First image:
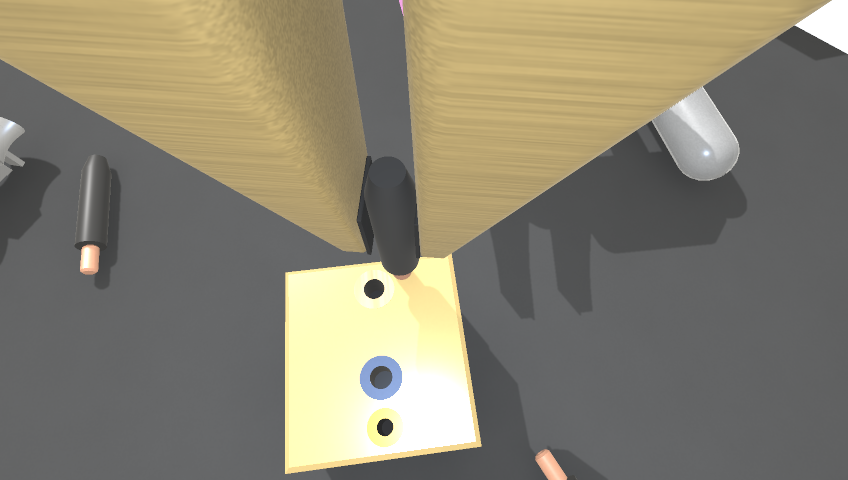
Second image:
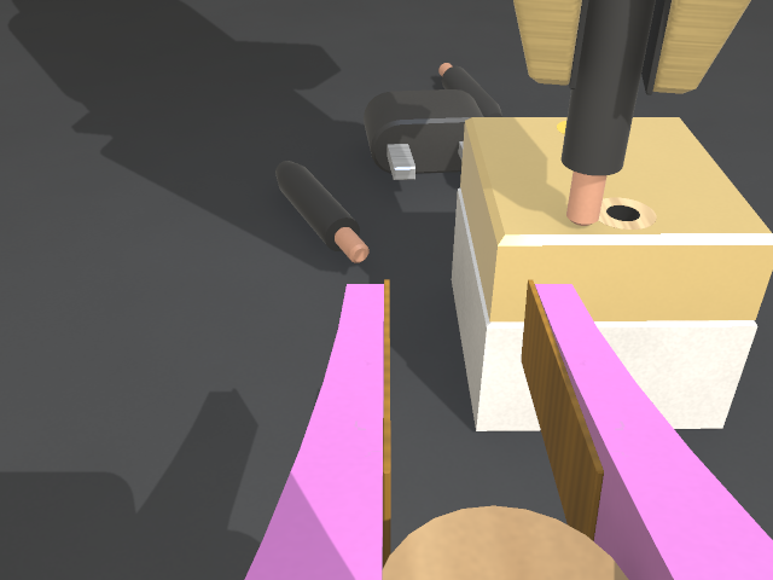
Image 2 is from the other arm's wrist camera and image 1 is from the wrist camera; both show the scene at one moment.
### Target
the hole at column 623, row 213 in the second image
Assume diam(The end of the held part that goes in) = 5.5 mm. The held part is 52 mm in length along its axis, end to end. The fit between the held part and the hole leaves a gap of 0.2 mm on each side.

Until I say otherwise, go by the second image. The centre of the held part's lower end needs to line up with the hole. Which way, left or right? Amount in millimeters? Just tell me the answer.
Right, 7 mm

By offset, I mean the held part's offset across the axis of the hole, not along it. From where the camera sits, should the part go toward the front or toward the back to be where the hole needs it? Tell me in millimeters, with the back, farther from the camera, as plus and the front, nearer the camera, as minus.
+6 mm

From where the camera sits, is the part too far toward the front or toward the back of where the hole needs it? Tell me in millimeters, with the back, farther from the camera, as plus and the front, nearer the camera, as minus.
-6 mm
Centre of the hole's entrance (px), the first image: (374, 288)
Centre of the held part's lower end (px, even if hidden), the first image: (402, 271)
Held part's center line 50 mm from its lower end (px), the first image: (388, 178)
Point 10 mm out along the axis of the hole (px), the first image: (369, 277)
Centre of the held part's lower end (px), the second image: (581, 220)
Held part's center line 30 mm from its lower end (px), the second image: (611, 47)
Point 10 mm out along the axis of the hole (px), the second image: (633, 161)
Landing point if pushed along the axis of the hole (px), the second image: (581, 224)
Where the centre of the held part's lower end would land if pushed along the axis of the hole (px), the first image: (402, 272)
